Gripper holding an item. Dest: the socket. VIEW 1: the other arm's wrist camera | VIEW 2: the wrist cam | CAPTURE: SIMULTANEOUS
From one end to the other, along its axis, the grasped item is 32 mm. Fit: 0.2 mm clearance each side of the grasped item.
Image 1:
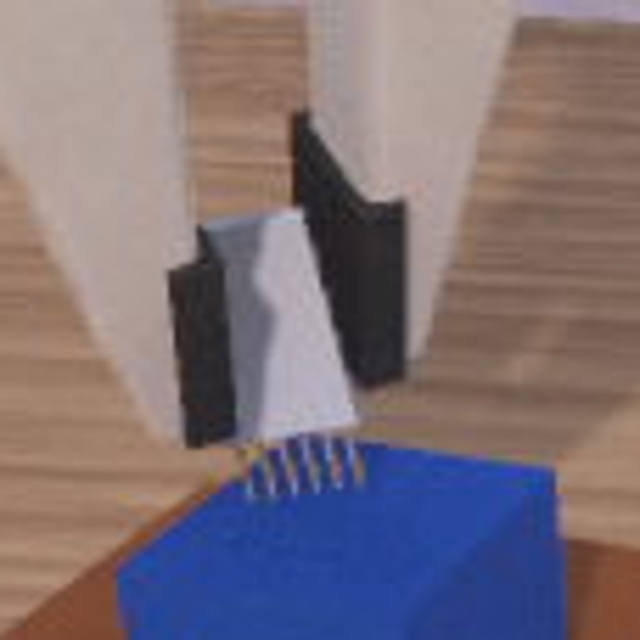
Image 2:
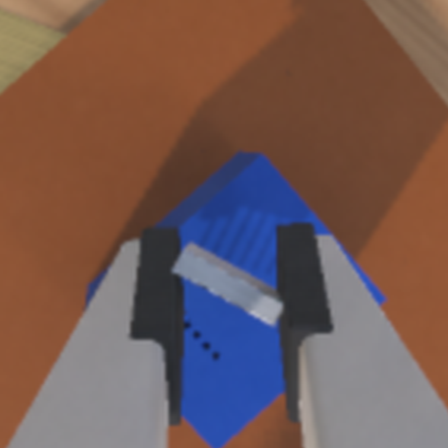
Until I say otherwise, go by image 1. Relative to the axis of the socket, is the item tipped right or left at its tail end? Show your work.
Tip at [307, 492]
30 mm back along its center line: [235, 237]
If it were straight, that would be at [277, 235]
The difference has a component of 41.9 px left
At about 9.45 px/mm, that's 41.9 / 9.45 = 4.4 mm
Its tail end leans asin(4.4 / 30) = 8° that way, so its tip points right
Final answer: left

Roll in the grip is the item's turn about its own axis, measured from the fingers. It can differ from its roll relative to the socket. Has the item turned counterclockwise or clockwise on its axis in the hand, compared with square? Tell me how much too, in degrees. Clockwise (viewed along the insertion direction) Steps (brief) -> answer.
Across its tip, its midline runs from [250, 500] to [364, 484]
Square in the fingers, that would run from [253, 511] to [360, 473]
So it's rolled about 31° clockwise
Final answer: 31° clockwise

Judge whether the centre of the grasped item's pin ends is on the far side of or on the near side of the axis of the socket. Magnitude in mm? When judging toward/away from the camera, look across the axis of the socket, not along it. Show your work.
Image 1: tip at [307, 492], socket at [288, 546]
Image 2: tip at [228, 272], socket at [192, 329]
Let g be the gap along the axis, d the offset away from image 1's camera, and s the offset to the right in image 1
s ≈ 2.8 mm
In image 1 it looks 6.0 mm out along the axis: 0.91 g + 0.42 d = 6.0
In image 2 it looks -6.5 mm out along the axis: 0.23 g - 0.73 d + 0.65 s = -6.5
Solving: g = 1.2 mm, d = 11.8 mm
Final answer: 11.8 mm to the far side

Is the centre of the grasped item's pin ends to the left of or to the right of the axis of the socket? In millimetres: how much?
2.8 mm right

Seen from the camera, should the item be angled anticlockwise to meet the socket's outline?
No

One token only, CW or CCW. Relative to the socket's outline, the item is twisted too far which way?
CCW

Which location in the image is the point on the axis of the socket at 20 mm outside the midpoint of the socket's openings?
[267, 375]

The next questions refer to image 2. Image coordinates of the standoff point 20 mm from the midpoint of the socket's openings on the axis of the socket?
[204, 356]

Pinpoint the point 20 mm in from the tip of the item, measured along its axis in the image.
[228, 280]

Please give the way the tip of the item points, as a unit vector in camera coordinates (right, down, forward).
[0.00, -0.04, 1.00]

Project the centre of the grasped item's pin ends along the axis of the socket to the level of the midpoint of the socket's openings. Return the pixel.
[227, 271]

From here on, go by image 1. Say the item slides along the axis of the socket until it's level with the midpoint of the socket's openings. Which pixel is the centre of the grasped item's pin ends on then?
[308, 501]

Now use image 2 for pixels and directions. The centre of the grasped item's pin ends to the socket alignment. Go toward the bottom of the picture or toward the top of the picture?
down

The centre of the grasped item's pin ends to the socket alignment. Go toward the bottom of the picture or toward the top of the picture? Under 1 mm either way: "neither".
down
